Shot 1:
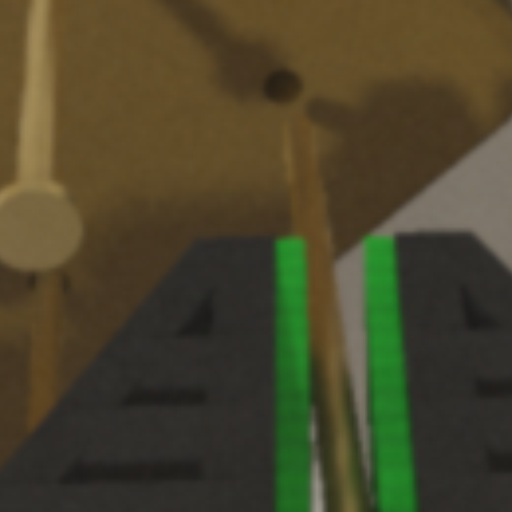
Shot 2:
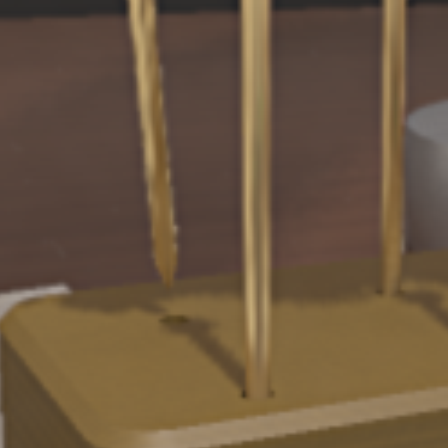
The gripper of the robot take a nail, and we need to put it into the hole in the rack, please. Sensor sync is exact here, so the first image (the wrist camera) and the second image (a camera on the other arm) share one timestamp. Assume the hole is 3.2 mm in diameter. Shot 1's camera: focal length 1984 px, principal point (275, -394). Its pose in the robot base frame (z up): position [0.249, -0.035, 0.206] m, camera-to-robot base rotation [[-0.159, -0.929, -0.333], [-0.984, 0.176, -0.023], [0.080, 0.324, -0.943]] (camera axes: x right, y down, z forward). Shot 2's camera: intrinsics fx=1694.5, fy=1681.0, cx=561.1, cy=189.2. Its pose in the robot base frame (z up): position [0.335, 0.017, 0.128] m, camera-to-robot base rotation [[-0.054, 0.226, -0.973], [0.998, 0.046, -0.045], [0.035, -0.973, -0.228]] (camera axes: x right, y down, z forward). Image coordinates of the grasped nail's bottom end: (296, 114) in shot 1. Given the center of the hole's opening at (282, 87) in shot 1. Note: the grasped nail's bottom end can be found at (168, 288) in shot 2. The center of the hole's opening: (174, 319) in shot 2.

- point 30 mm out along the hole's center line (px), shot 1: (321, 345)
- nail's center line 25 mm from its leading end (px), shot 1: (313, 247)
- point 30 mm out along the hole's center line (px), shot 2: (169, 45)
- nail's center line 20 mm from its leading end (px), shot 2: (152, 121)
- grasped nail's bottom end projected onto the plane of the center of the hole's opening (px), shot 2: (169, 318)
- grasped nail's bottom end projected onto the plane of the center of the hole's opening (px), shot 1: (292, 90)
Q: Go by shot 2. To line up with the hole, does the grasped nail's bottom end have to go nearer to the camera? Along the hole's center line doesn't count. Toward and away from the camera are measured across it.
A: yes
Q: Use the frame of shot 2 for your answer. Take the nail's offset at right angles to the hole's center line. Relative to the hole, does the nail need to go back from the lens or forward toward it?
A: Forward toward the lens, 0.6 mm.
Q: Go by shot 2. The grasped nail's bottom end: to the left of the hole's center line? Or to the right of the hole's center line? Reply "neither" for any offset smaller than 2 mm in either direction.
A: neither
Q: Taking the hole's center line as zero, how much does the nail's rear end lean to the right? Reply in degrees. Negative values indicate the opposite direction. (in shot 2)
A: -3.6
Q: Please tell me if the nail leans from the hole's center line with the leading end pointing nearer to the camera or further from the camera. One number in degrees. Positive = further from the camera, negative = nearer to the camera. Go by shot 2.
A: +13.8
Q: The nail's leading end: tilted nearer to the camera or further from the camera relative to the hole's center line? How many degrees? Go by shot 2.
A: 13.8° further
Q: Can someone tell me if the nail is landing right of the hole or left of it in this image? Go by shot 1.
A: It's landing right of it.
